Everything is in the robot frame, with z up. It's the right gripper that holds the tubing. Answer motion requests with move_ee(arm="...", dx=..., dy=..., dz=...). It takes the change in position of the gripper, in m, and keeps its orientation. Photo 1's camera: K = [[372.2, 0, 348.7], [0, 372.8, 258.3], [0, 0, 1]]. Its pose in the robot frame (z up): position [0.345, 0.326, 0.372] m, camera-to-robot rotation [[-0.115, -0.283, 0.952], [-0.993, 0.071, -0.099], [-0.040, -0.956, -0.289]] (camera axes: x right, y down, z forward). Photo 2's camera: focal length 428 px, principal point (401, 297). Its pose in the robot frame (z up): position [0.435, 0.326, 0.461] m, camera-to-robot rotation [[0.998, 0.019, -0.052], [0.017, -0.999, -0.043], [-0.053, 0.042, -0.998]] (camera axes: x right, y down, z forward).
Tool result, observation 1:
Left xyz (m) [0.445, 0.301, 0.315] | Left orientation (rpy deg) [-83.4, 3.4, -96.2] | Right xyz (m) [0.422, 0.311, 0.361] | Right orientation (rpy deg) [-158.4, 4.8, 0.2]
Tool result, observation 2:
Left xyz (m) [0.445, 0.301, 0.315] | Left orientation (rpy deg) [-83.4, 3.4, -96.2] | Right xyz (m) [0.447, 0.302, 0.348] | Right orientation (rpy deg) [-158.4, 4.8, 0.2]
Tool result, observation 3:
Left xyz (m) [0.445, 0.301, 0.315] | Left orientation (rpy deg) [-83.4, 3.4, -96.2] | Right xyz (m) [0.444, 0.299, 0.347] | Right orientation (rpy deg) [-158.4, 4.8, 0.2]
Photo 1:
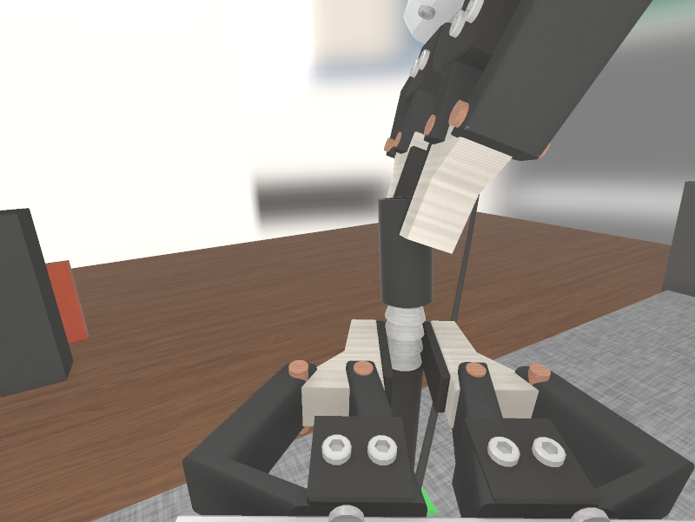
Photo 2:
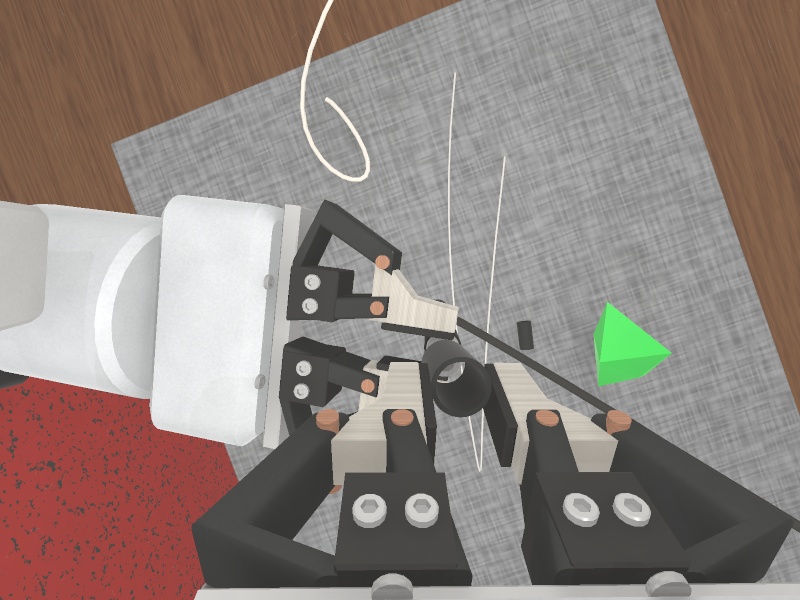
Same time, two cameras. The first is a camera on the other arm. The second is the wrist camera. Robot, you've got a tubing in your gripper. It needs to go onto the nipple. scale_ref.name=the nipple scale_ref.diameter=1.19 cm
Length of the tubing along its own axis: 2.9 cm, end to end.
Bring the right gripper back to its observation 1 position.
move_ee(arm="right", dx=-0.022, dy=0.012, dz=0.014)

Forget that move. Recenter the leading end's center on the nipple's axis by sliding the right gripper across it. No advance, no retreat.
move_ee(arm="right", dx=0.000, dy=0.000, dz=0.000)

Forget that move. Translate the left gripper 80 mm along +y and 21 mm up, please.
move_ee(arm="left", dx=0.000, dy=0.080, dz=0.021)
